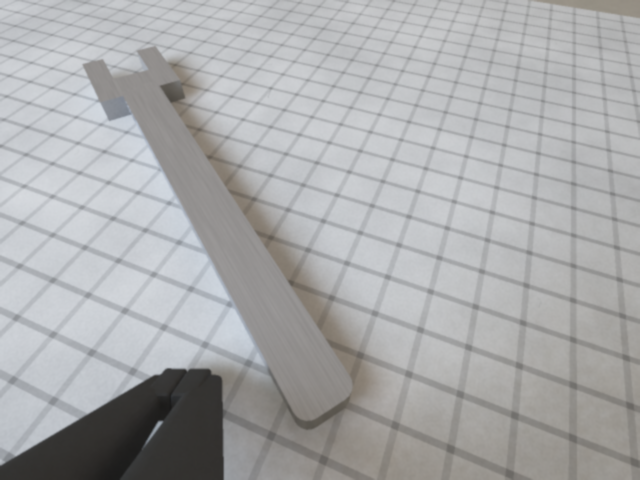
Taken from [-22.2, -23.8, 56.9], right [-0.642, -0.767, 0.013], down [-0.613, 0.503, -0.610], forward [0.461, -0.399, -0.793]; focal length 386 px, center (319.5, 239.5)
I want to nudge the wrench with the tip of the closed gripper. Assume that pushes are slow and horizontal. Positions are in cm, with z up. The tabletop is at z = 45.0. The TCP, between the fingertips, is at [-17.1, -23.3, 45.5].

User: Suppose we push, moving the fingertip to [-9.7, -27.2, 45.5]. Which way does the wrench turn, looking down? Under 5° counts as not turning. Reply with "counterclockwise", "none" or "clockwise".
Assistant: counterclockwise

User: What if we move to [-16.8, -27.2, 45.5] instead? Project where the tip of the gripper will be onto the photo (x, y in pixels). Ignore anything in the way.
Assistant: [290, 296]

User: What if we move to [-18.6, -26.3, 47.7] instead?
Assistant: [302, 322]
